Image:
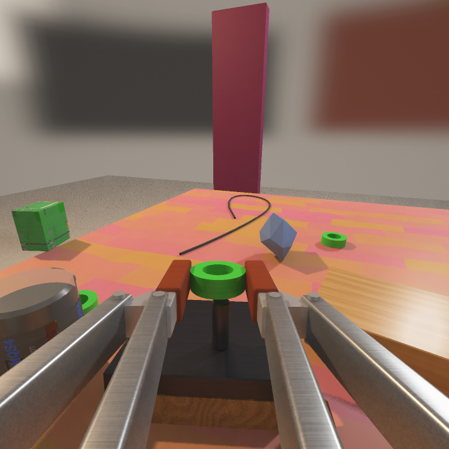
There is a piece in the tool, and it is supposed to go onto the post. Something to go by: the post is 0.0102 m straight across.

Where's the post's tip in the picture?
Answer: x=221, y=300

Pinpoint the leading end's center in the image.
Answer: x=217, y=287

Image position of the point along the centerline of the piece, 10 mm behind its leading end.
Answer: x=218, y=270

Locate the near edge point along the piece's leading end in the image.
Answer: x=217, y=300

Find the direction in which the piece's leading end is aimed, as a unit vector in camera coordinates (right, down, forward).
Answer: [-0.01, 0.99, 0.17]

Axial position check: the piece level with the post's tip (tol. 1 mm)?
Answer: no

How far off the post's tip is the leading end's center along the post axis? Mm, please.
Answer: 8 mm

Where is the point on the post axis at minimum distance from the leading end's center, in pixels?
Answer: x=221, y=287

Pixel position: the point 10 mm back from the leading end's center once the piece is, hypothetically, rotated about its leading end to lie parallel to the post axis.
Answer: x=218, y=270
